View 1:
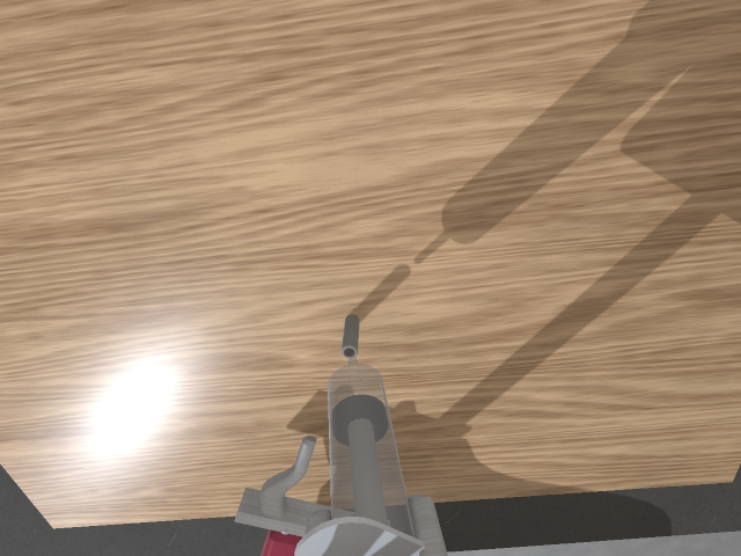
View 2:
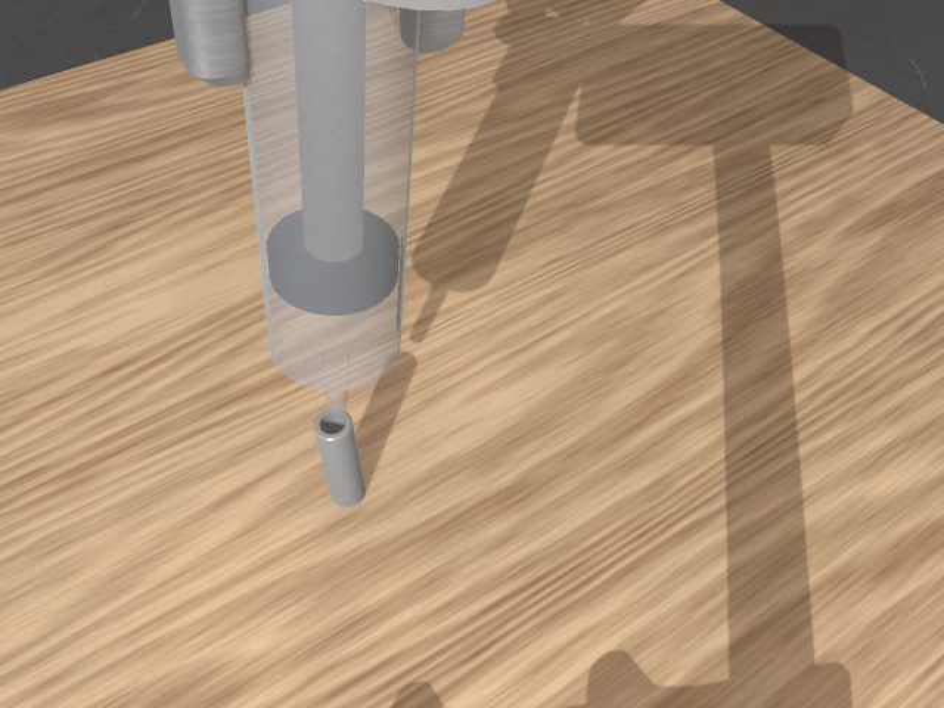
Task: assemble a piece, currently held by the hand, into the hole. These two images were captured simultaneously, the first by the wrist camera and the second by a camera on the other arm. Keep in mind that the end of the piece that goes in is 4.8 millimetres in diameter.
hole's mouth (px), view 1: [349, 352]
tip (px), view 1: [352, 358]
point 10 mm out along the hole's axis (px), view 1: [347, 366]
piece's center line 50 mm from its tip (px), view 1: [363, 450]
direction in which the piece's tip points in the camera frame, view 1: [-0.12, -0.45, 0.89]
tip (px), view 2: [337, 405]
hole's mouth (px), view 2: [332, 423]
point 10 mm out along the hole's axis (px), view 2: [325, 392]
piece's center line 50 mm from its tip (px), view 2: [332, 189]
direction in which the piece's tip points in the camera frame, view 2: [-0.10, 0.69, 0.71]
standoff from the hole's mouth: 4.7 mm
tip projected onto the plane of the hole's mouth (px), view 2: [340, 419]
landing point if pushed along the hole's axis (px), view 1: [352, 352]

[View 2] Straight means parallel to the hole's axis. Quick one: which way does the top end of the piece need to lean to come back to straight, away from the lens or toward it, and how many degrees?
Toward the lens, 2°

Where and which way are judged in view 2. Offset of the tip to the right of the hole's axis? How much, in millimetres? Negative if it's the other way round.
1.6

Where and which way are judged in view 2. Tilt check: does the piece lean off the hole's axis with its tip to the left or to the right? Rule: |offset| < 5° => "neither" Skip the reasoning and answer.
left

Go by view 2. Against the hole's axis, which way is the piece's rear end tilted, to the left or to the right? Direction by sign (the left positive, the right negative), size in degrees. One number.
-7

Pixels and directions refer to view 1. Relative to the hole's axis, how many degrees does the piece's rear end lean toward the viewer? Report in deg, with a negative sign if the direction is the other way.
1

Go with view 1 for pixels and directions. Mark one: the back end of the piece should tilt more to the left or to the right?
left

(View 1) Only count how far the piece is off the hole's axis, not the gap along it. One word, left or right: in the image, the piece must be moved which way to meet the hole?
left

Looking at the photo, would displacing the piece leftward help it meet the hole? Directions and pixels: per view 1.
Yes
